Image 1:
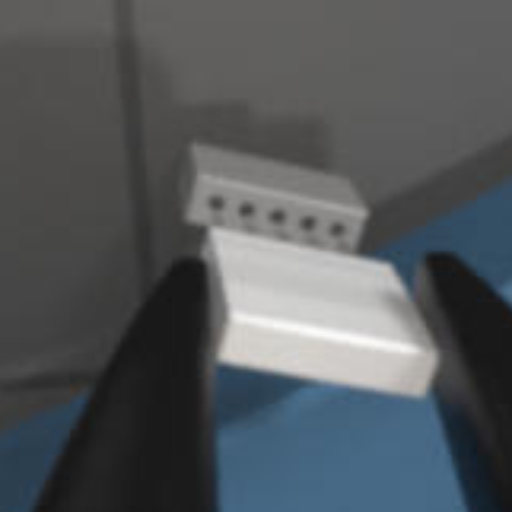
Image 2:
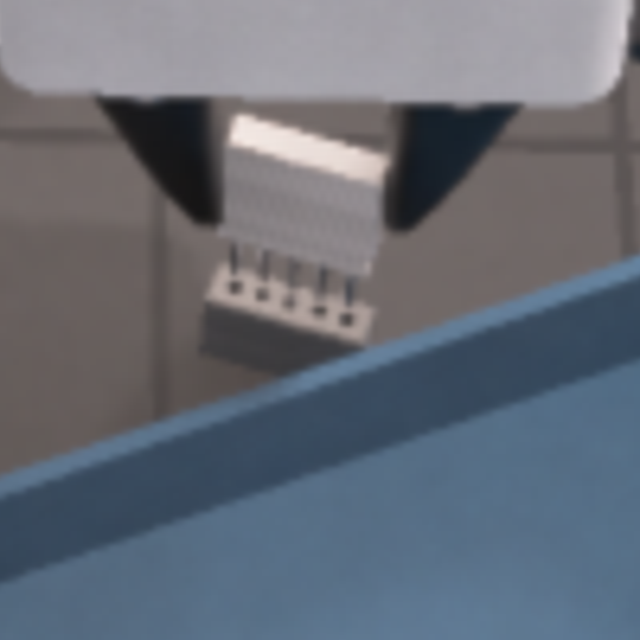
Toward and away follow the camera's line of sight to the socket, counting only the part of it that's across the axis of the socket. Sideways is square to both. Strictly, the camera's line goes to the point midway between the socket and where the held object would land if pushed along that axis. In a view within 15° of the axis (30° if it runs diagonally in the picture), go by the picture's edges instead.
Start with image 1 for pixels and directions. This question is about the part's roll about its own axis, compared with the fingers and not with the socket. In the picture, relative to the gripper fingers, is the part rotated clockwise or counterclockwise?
It's rotated clockwise.
